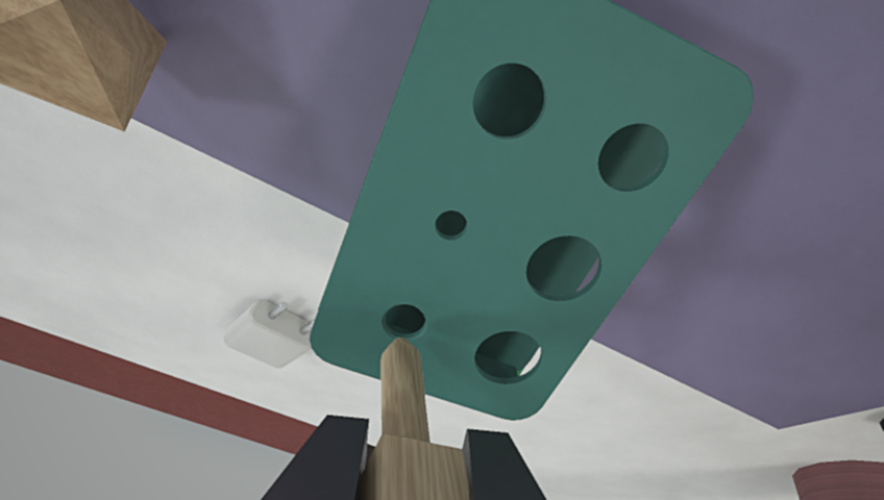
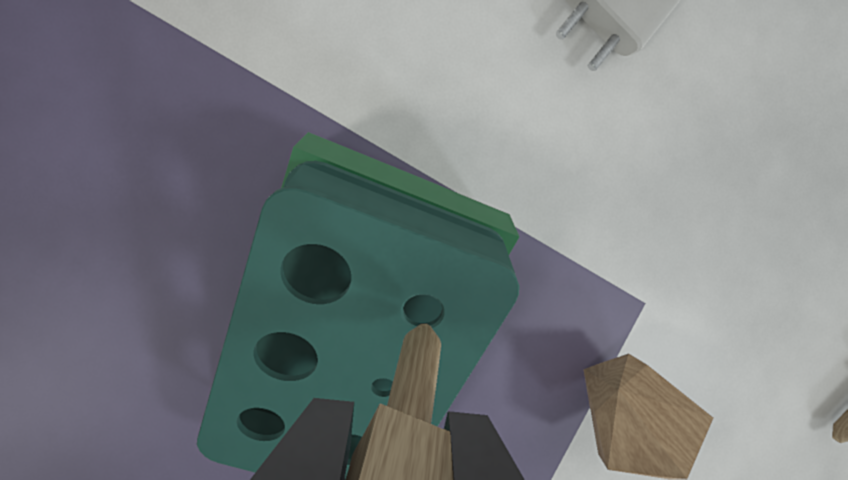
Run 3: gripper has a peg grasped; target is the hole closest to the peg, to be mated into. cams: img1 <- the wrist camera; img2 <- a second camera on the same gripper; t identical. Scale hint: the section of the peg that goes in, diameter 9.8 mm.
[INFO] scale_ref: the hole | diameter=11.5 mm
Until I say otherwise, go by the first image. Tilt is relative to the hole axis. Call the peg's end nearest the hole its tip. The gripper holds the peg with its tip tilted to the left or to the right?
The tip is tilted to the left.
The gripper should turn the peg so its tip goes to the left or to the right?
So the tip goes to the right.
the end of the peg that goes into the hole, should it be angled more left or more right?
right
